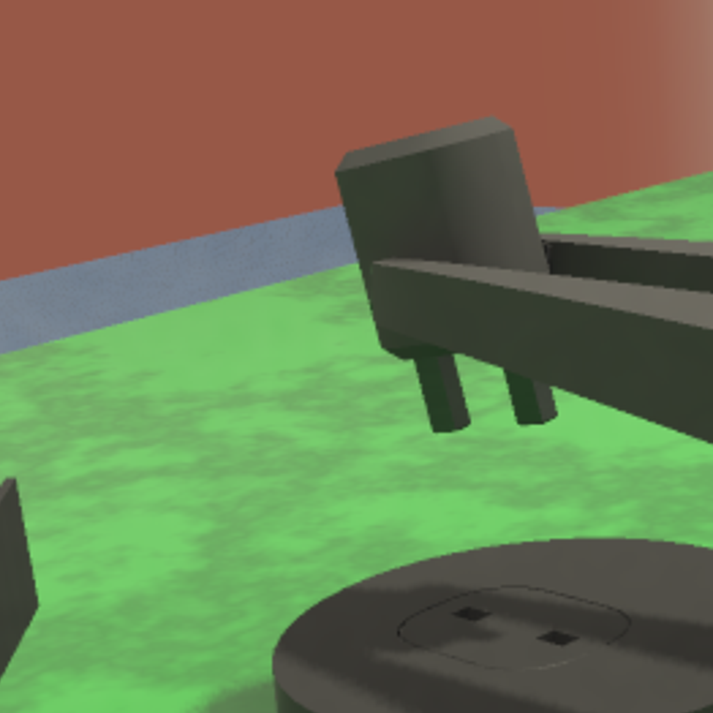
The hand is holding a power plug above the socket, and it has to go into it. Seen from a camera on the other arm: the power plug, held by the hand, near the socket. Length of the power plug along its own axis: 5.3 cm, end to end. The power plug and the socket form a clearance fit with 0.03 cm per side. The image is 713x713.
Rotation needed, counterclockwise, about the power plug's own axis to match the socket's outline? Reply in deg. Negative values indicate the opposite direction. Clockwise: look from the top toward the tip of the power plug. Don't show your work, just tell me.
-2

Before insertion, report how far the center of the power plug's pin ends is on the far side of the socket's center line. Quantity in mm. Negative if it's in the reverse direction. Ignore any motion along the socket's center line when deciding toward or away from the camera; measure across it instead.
1

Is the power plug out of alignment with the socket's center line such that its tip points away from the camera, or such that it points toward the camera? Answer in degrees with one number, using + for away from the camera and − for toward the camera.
-5

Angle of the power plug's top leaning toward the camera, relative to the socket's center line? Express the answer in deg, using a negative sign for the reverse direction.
-5

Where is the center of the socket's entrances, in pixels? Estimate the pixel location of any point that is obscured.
(513, 626)

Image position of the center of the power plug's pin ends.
(494, 426)

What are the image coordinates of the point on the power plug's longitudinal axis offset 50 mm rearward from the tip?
(423, 151)

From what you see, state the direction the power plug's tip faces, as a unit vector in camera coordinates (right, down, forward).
[0.24, 0.97, 0.09]

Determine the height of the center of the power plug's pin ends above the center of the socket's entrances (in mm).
37 mm

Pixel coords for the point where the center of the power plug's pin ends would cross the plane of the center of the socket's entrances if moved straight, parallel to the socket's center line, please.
(510, 624)
